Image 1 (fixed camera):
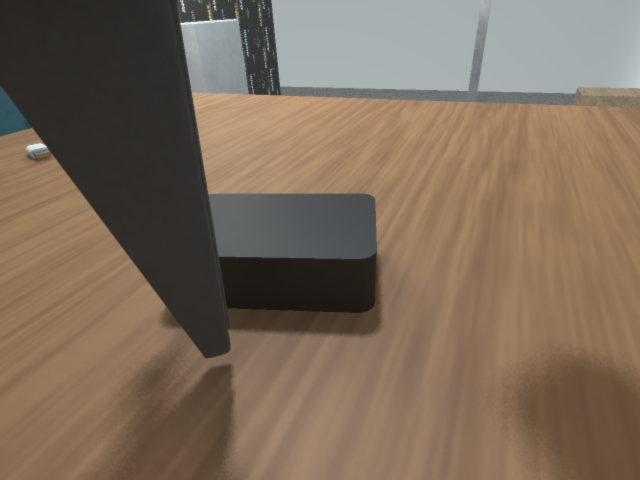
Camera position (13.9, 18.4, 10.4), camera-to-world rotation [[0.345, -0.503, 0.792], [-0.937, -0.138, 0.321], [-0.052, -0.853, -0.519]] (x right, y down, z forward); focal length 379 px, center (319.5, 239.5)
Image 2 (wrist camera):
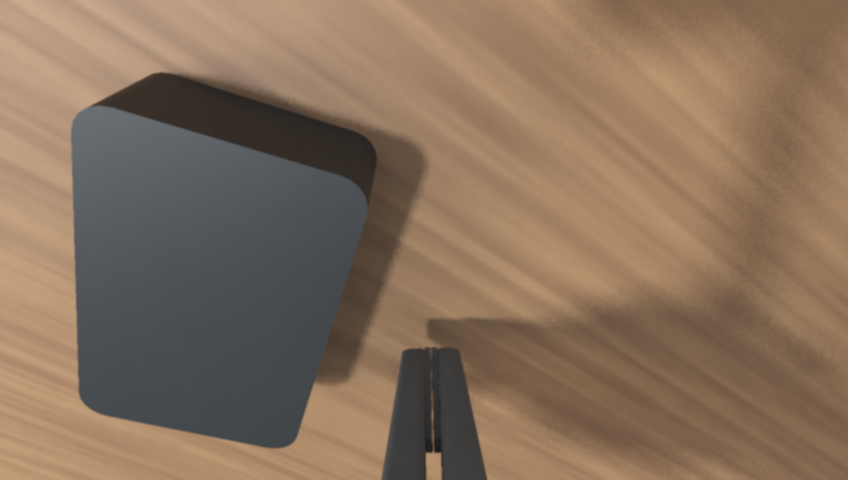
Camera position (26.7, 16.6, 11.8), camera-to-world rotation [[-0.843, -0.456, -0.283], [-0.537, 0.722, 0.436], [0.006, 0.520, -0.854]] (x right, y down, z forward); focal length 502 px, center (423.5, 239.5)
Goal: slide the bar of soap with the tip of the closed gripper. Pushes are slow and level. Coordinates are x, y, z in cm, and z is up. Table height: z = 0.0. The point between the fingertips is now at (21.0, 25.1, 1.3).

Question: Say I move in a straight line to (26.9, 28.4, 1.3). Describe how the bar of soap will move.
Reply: It slides, and turns clockwise by about 40° (seen from above).

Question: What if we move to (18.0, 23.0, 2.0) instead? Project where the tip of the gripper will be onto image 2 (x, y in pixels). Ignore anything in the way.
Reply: (565, 370)

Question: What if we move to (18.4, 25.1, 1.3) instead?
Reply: (501, 389)

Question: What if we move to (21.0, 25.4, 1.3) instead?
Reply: (424, 361)
